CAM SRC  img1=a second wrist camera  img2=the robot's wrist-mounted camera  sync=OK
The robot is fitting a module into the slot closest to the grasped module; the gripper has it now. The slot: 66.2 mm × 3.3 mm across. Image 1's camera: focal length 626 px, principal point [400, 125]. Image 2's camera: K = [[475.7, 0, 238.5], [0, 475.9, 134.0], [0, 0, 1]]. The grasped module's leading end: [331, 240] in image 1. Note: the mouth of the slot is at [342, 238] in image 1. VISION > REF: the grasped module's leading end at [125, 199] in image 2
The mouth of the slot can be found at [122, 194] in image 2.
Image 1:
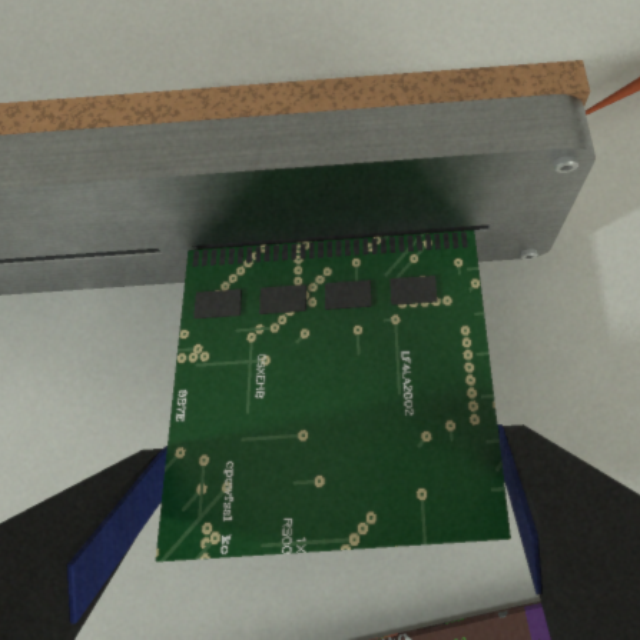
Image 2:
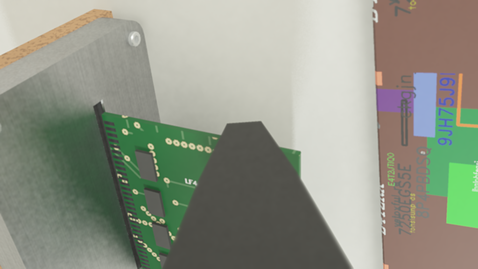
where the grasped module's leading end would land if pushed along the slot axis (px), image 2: [125, 199]
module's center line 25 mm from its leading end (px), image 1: [331, 357]
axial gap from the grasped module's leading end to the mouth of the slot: 0.2 mm
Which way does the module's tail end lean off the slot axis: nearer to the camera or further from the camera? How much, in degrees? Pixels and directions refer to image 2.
1° further
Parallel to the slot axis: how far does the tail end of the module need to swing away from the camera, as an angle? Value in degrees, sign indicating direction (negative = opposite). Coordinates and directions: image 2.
-1
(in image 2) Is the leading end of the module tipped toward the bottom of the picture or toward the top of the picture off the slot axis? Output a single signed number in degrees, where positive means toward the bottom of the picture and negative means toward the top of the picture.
1
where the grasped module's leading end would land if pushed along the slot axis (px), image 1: [331, 240]
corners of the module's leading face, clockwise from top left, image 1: [193, 249], [469, 229], [468, 232], [195, 251]
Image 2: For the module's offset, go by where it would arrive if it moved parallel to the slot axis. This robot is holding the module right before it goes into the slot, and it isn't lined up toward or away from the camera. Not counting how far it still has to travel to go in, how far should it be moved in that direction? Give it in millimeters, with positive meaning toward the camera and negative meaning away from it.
+2.4 mm
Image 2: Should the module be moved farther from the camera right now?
No
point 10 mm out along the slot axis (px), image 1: [342, 282]
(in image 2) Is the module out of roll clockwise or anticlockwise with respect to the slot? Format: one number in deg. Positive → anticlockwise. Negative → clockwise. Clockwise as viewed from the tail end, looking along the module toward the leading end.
0
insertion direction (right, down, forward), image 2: [-0.90, -0.19, 0.40]
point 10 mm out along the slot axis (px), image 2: [148, 202]
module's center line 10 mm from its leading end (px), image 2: [151, 207]
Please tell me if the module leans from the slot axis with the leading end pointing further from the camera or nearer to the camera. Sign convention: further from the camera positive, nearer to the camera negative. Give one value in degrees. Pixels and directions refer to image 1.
-1
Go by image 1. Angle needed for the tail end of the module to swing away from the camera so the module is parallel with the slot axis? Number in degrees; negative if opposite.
-1
